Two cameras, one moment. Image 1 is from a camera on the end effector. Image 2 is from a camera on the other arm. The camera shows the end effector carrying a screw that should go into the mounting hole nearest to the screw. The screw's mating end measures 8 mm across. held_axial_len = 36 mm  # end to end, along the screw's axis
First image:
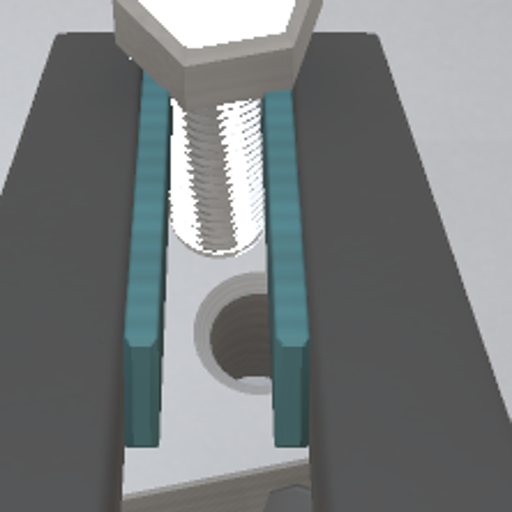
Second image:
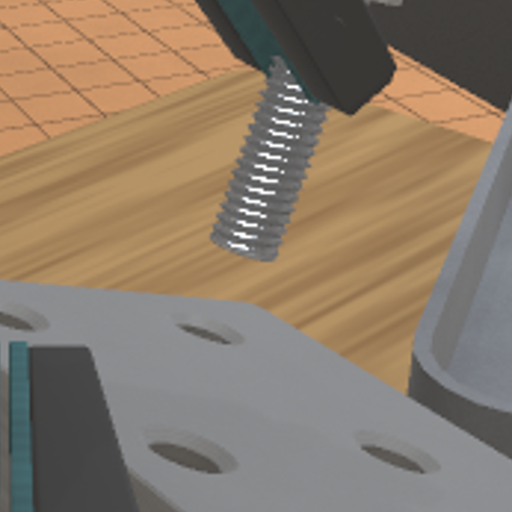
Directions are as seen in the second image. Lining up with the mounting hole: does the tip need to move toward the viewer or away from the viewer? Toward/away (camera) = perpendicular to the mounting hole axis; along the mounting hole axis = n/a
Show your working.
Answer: The second image: tip at (242, 249), mounting hole at (188, 449)
The first image: tip at (218, 215), mounting hole at (259, 332)
Let g be the gap along the axis, d the offset away from the second image's camera, and s the offset to the right in the second image
s ≈ -1.9 mm
In the second image it looks 22.5 mm out along the axis: 0.94 g + 0.33 d = 22.5
In the first image it looks -3.6 mm across the axis (right is positive): -0.84 d + 0.54 s = -3.6
Solving: g = 22.9 mm, d = 3.1 mm
Answer: toward
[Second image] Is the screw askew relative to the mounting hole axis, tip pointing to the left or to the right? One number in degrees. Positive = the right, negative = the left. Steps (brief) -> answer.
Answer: Tip at (242, 249)
10 mm back along its center line: (273, 163)
If it were straight, that would be at (273, 163)
The difference has a component of 0.0 px to the right
At about 9.43 px/mm, that's 0.0 / 9.43 = 0.0 mm
Its back end leans asin(0.0 / 10) = 0° that way
Answer: 0
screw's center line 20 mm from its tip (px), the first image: (219, 92)
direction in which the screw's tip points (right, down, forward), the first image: [0.00, 0.54, 0.84]
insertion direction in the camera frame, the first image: [0.00, 0.54, 0.84]
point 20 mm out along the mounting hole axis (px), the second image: (248, 284)
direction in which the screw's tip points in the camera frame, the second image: [-0.29, 0.92, 0.28]
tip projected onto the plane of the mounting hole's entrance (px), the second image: (175, 435)
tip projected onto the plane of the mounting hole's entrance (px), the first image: (218, 330)
